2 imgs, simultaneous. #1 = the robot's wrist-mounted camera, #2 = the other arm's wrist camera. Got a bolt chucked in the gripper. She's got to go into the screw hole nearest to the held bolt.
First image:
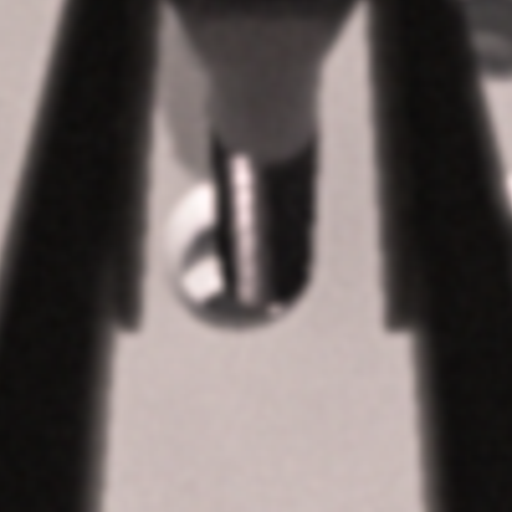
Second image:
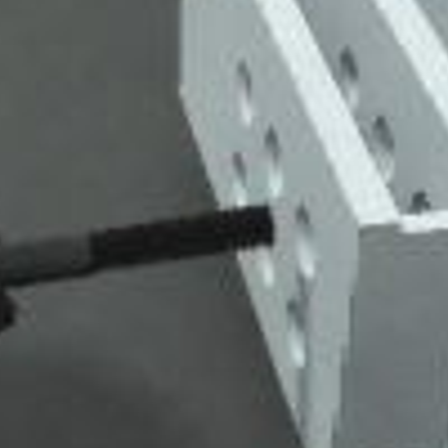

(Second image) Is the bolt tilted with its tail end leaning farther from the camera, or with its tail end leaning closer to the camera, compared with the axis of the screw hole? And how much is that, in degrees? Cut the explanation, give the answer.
2° farther
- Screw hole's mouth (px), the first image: x=238, y=252
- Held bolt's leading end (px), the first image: x=265, y=266
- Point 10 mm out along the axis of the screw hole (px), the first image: x=236, y=200
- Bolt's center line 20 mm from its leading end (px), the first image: x=264, y=134
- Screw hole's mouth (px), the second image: x=304, y=241
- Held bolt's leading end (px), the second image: x=270, y=224
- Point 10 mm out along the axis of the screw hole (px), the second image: x=227, y=250
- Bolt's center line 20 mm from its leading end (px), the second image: x=114, y=249
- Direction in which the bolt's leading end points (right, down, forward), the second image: [0.99, -0.16, 0.00]
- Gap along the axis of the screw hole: 4.2 mm
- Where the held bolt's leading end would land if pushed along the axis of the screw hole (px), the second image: x=302, y=220
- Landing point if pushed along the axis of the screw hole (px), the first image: x=265, y=286
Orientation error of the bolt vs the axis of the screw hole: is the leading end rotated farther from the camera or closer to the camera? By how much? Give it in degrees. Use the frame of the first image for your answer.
3° closer
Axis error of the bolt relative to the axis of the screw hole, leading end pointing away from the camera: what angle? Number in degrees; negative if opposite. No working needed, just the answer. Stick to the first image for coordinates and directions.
-3
